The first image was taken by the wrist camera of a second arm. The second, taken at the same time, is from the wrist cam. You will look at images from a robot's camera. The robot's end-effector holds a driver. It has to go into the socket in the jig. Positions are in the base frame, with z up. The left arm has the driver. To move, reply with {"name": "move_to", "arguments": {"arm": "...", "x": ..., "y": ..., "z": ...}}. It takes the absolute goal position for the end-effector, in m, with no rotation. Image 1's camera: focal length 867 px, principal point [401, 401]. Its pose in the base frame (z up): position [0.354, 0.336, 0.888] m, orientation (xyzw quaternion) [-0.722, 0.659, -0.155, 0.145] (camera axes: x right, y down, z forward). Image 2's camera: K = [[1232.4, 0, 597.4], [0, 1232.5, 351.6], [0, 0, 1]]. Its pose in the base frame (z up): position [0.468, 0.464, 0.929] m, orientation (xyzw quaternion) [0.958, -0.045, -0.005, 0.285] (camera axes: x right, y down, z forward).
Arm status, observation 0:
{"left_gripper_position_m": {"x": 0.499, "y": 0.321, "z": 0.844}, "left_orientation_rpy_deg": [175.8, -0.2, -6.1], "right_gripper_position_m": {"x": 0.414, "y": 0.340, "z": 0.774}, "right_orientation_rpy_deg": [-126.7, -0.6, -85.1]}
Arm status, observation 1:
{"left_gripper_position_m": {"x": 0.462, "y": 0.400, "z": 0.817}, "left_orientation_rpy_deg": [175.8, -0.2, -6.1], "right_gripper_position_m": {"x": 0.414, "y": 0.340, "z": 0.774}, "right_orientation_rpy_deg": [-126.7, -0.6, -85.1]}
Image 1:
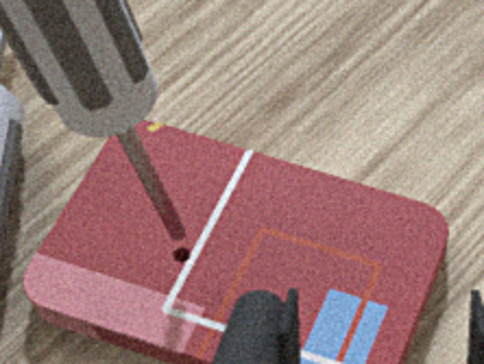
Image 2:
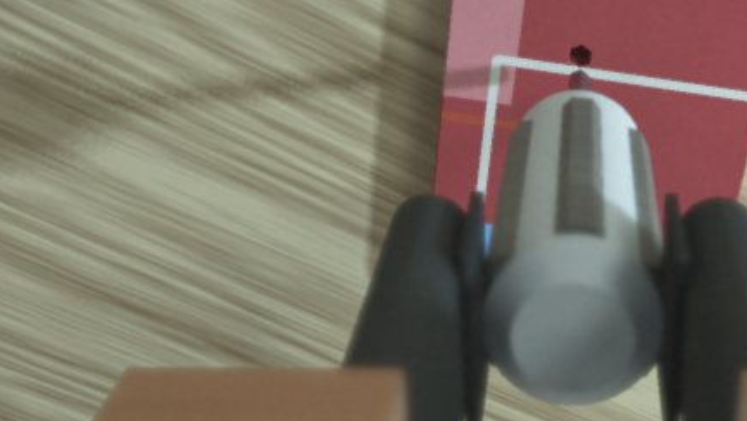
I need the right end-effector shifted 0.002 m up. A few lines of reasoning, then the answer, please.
Now at {"x": 0.414, "y": 0.340, "z": 0.774}
Move by {"x": 0.000, "y": 0.000, "z": 0.002}
x: 0.414 + 0.000 = 0.414
y: 0.340 + 0.000 = 0.340
z: 0.774 + 0.002 = 0.776
Final answer: {"name": "move_to", "arguments": {"arm": "right", "x": 0.414, "y": 0.340, "z": 0.776}}
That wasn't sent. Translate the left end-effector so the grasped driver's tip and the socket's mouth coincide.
{"name": "move_to", "arguments": {"arm": "left", "x": 0.462, "y": 0.401, "z": 0.809}}
